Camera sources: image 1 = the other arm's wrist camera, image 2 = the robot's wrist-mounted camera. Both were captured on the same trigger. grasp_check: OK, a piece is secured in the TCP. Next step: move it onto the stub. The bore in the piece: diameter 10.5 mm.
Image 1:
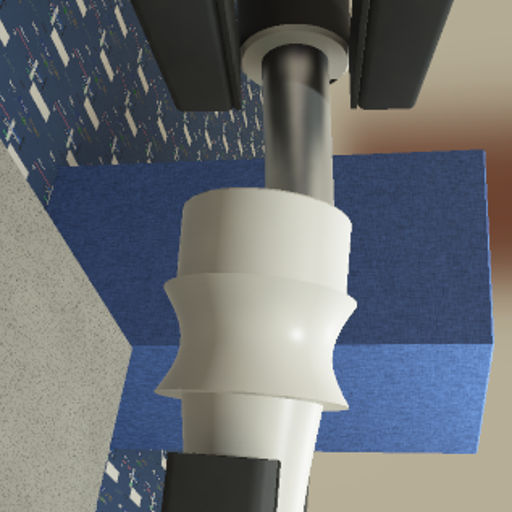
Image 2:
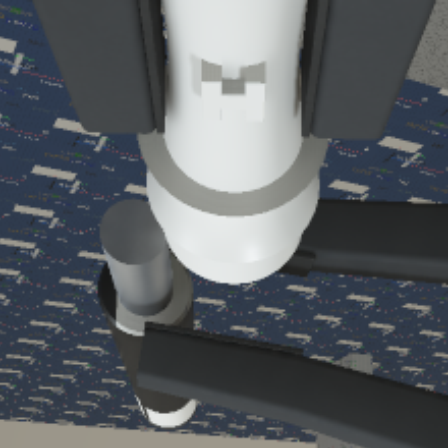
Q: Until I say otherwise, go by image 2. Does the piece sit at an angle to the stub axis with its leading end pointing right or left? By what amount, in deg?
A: right, 1.4 degrees

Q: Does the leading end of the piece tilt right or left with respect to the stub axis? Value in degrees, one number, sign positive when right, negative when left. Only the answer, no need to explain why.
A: 1.4

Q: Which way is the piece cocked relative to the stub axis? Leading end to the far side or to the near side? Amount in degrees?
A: near side, 6.8 degrees

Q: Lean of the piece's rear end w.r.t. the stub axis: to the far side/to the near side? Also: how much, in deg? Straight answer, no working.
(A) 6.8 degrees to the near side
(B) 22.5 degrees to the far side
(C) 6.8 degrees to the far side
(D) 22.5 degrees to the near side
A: C

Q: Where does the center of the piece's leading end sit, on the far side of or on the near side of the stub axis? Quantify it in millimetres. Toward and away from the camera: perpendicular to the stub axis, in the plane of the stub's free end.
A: far side, 1 mm
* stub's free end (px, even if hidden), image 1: [301, 245]
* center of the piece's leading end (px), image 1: [268, 218]
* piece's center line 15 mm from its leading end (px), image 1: [257, 340]
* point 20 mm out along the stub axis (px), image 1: [305, 386]
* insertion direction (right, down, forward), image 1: [-0.04, -0.99, 0.12]
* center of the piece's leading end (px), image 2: [233, 218]
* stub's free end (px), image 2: [133, 231]
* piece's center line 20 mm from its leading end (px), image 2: [233, 138]
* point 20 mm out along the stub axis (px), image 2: [121, 172]
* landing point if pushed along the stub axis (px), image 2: [232, 221]
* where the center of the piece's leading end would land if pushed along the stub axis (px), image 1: [267, 208]
